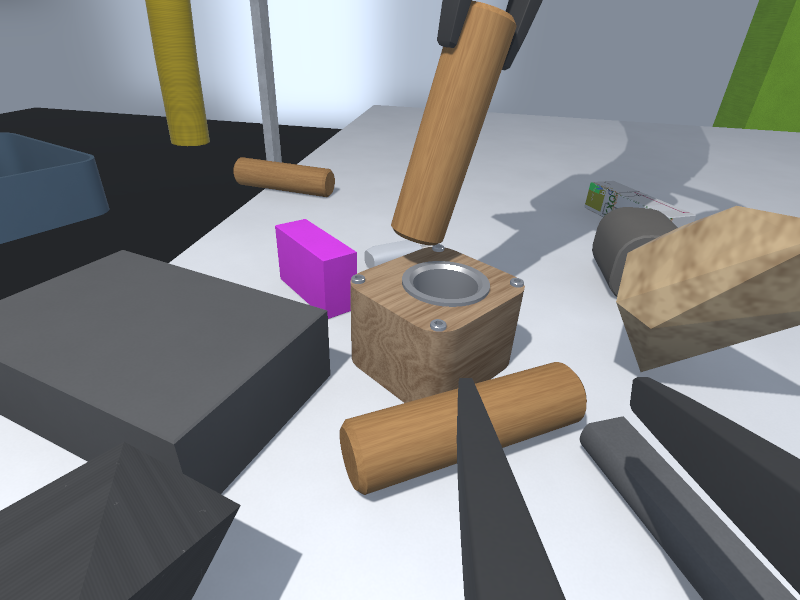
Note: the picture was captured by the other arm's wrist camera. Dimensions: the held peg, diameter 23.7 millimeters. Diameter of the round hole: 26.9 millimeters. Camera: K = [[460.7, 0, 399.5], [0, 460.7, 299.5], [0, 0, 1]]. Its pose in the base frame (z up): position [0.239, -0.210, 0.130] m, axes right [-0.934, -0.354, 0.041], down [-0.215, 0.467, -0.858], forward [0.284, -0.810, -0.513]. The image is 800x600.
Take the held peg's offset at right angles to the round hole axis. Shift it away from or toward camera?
Toward

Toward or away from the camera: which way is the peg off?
Away from the camera

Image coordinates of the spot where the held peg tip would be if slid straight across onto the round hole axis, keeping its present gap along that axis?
(448, 257)

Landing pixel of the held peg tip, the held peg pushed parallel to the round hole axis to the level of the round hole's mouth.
(414, 258)

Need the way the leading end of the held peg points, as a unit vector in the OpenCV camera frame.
[-0.28, 0.88, 0.38]

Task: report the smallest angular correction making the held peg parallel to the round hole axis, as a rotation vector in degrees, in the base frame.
[-12, 11, 0]

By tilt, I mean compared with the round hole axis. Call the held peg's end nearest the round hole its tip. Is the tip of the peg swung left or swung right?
It's swung left.

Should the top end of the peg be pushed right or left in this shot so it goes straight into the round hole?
Left.

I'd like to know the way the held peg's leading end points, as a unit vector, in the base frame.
[0.18, 0.21, -0.96]

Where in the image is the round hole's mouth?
(445, 280)

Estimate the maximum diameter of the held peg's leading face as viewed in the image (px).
45

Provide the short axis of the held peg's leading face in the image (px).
11

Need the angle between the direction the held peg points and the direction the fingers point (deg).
0.0

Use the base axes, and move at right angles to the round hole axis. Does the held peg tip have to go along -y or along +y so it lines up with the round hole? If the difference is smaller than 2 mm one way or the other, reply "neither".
+y

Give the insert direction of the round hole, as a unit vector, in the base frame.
[0.00, 0.00, -1.00]

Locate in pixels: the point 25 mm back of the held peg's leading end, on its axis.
(433, 180)

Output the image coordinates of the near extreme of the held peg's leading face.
(415, 242)

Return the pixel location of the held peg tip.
(415, 236)

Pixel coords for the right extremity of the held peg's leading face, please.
(437, 243)

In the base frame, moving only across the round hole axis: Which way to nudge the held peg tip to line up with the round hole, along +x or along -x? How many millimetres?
18.5 mm -x

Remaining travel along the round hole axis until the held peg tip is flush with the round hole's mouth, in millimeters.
10.6 mm

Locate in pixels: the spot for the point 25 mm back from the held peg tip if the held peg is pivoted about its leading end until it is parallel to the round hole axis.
(419, 179)

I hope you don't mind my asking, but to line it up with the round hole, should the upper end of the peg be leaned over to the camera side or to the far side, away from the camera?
Camera side

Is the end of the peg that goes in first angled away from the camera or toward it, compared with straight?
toward
